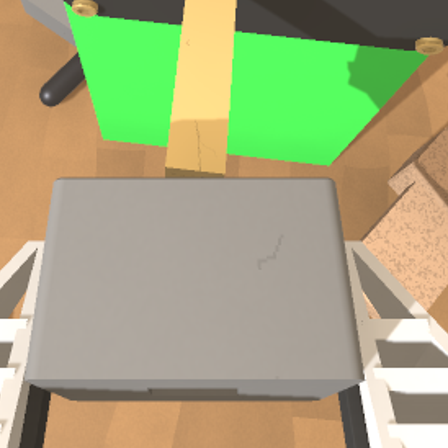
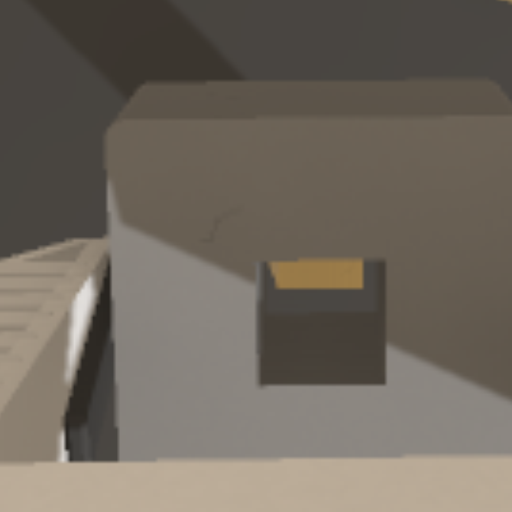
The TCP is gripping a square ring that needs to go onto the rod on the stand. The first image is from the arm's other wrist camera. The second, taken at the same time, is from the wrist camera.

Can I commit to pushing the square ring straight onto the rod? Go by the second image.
Not yet. Swing the square ring's rear end 6° right and 6° up in the image, pivoting on its leading end. Roll it 3° clockwise, as seen from its rear end. Then push it straight on.
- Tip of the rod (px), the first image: (193, 177)
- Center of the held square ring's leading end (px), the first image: (194, 216)
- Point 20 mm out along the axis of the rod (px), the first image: (177, 352)
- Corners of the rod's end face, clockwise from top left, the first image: (165, 167), (225, 174), (220, 187), (164, 180)
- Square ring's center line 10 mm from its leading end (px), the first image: (194, 304)
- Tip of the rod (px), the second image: (321, 245)
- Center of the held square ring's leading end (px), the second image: (320, 258)
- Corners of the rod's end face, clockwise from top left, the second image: (279, 202), (365, 203), (362, 288), (277, 287)
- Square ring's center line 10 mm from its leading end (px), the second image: (320, 291)
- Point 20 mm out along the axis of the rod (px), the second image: (346, 287)
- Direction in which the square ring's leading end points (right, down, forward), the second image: [-0.02, -0.22, 0.98]
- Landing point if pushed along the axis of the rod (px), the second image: (315, 249)
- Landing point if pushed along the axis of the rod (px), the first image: (198, 177)
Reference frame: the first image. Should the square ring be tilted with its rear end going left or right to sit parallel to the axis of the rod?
Left
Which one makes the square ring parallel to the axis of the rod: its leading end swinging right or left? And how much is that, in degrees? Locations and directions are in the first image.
Right, 6°
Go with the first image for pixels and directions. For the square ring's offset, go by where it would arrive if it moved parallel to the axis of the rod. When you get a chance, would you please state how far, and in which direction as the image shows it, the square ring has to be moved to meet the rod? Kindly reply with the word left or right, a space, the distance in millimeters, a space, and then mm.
left 0.6 mm
